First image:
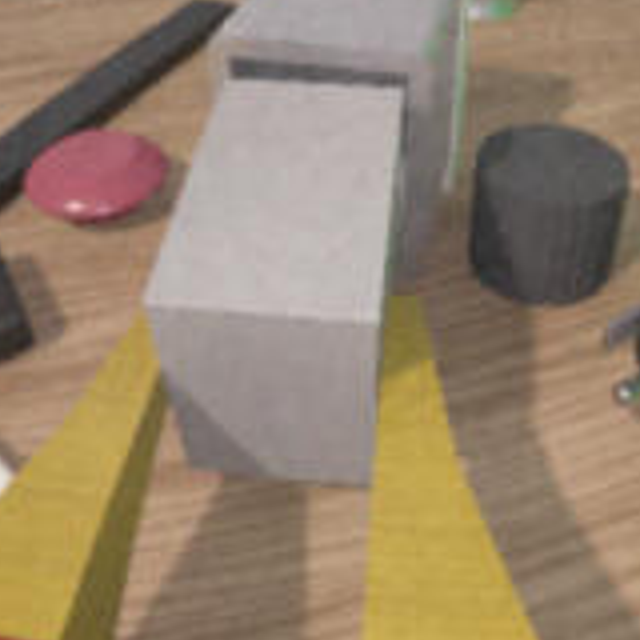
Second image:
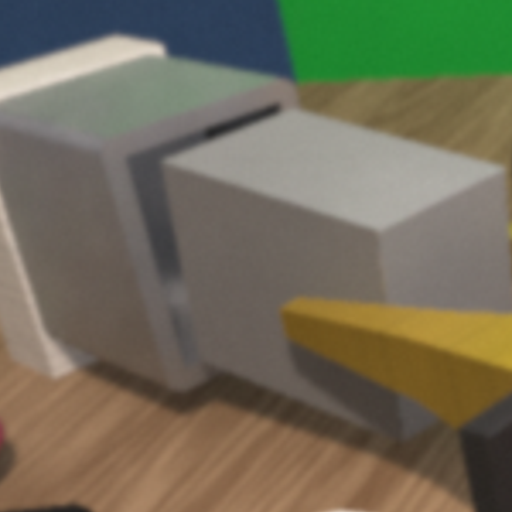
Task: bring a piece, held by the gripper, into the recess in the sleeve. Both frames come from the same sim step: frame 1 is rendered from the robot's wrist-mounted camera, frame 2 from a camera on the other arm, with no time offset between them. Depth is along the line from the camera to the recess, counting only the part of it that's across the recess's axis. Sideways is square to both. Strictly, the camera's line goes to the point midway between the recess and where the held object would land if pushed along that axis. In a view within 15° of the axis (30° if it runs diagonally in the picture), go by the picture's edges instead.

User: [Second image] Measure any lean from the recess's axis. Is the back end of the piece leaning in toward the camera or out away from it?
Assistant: away
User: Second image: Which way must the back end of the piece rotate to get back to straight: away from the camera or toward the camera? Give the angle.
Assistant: Toward the camera, 9°
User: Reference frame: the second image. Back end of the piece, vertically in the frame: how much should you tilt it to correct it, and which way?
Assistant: 2°, up
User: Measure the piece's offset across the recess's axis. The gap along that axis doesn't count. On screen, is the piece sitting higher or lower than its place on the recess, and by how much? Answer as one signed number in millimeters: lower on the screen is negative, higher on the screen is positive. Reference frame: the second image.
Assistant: +1 mm
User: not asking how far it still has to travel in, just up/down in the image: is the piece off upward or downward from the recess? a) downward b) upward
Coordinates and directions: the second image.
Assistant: b
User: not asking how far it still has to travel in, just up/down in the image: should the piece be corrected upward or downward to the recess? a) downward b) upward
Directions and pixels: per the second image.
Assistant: a
